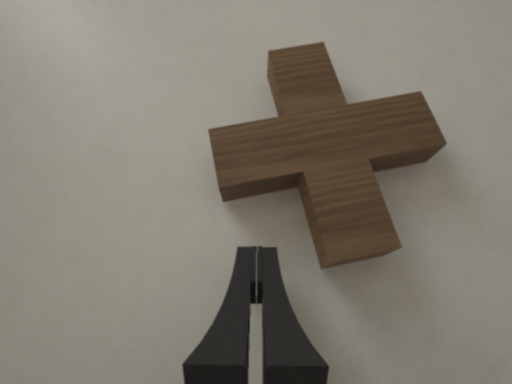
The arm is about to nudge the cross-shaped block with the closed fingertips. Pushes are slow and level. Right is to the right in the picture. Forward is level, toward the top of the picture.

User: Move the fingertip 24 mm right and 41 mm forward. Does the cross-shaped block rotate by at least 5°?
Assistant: No.
